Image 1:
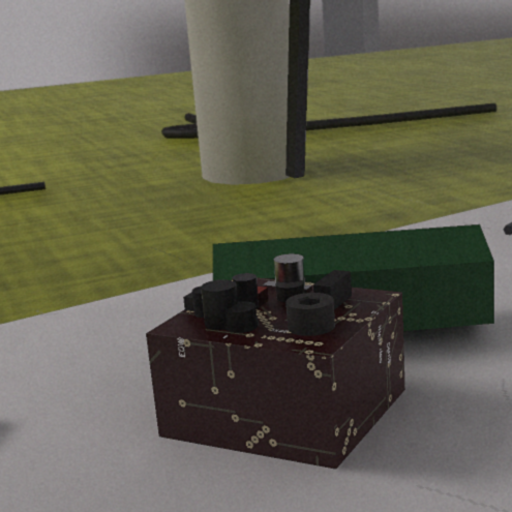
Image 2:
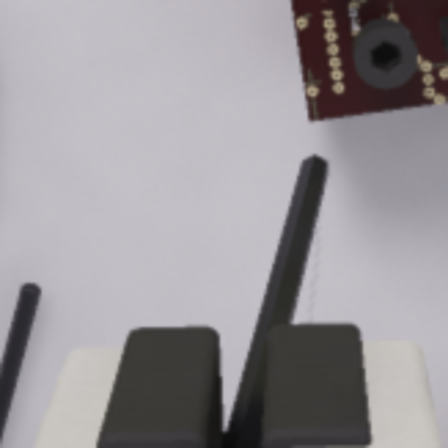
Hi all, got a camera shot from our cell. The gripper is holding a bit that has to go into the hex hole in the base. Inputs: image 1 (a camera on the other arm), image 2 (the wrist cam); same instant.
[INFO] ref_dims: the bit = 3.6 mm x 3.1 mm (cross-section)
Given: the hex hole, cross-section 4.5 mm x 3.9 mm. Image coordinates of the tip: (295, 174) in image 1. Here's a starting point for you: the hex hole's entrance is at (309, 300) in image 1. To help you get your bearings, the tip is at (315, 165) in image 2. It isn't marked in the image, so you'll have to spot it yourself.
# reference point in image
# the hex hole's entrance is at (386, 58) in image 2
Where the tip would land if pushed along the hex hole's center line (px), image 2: (313, 99)
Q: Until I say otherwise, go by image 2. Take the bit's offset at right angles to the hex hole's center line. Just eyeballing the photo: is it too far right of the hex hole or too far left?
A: It's too far left.
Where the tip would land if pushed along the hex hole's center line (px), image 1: (305, 323)
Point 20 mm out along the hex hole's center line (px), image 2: (397, 100)
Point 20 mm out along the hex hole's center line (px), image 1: (303, 197)
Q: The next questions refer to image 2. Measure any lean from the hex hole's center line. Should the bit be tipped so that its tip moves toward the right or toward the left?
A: Its tip should move toward the left.
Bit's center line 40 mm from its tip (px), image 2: (253, 403)
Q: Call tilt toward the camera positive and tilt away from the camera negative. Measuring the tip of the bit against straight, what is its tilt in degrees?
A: +11.3°
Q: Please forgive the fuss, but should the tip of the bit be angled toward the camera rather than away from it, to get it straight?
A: No
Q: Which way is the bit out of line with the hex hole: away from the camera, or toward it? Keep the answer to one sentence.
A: It is out of line away from the camera.
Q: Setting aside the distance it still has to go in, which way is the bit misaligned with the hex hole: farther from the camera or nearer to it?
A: Farther
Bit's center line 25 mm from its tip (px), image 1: (299, 28)
